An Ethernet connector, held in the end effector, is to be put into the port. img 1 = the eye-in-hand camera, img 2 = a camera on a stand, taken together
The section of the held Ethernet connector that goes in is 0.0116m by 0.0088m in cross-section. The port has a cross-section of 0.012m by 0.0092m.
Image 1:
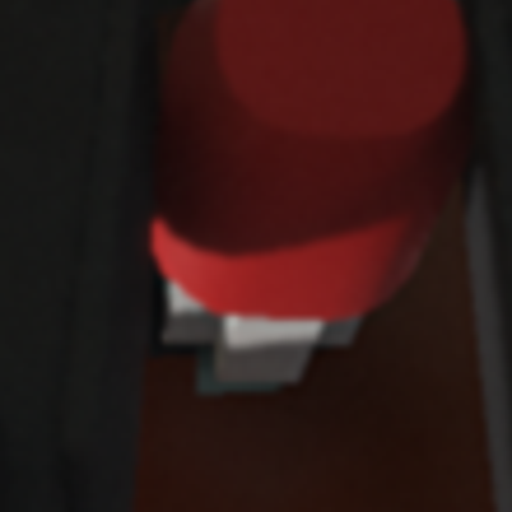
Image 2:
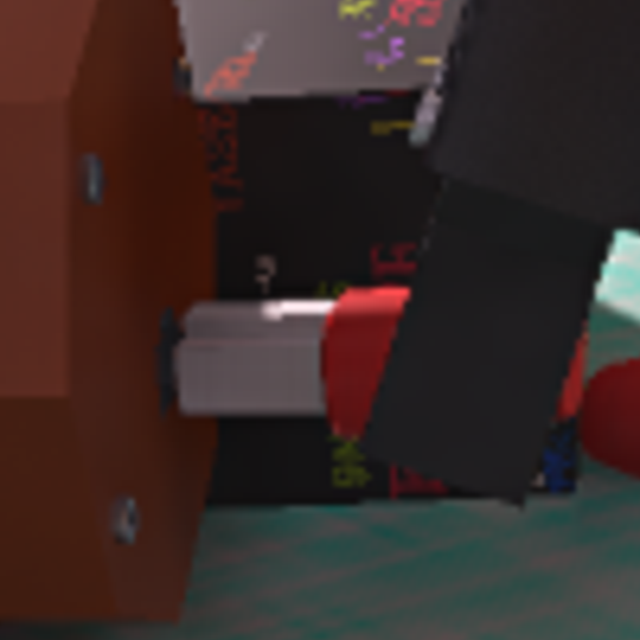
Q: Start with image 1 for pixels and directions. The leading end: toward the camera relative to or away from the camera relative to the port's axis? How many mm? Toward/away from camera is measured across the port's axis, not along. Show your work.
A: Image 1: leading end at [256, 289], port at [238, 296]
Image 2: leading end at [193, 365], port at [170, 366]
Let g be the gap along the axis, d the offset away from image 1's camera, and s the offset to the right in image 1
s ≈ 1.1 mm
In image 1 it looks 0.4 mm out along the axis: 0.31 g + 0.95 d - 0.01 s = 0.4
In image 2 it looks 2.2 mm out along the axis: 0.98 g + 0.05 d - 0.21 s = 2.2
Solving: g = 2.5 mm, d = -0.4 mm
Answer: Toward, 0.4 mm

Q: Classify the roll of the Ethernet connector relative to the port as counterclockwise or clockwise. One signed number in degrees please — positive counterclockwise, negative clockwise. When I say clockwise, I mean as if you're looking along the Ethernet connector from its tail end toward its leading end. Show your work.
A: Across its leading end, its midline runs from [165, 286] to [346, 291]
Matched to the port, that would run from [165, 289] to [346, 288]
So it's rolled about 2° clockwise
Answer: -2
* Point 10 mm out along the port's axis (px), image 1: [239, 240]
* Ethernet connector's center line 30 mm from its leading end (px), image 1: [320, 97]
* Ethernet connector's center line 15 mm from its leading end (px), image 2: [341, 363]
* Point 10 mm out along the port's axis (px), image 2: [270, 363]
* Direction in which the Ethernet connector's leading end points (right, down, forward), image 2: [-0.95, 0.04, 0.30]
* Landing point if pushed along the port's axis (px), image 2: [167, 365]
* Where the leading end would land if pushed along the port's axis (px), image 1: [255, 302]
